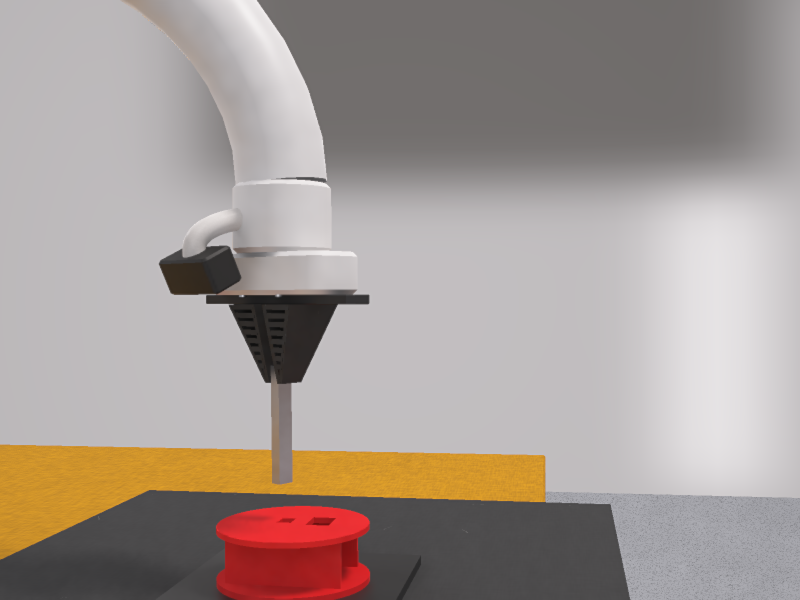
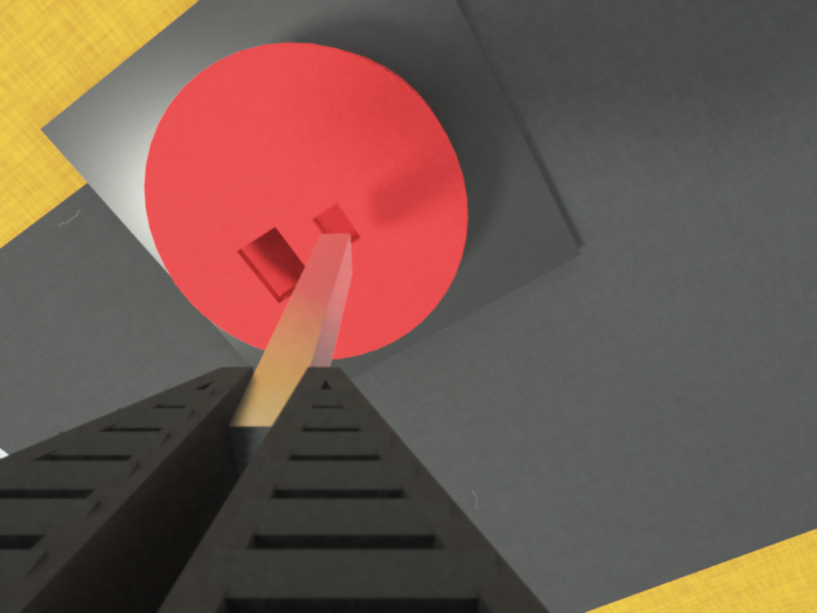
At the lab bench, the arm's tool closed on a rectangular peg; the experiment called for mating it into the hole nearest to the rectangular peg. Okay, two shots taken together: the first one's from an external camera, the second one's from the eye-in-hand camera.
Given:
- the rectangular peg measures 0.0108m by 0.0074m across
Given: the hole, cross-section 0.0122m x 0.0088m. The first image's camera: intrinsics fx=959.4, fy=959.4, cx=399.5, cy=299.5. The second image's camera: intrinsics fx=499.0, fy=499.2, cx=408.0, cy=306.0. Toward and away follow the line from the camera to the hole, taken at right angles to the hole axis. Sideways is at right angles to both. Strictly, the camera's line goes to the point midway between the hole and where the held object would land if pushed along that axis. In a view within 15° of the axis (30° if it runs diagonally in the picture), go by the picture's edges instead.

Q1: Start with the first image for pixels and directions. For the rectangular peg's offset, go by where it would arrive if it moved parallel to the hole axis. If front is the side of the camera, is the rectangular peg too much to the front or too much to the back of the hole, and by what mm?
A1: Too much to the back, 1.9 mm.

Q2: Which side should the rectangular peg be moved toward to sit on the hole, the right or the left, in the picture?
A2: right

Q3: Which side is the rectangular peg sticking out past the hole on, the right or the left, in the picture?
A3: left

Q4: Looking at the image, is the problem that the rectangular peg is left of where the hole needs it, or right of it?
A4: It's left of it.
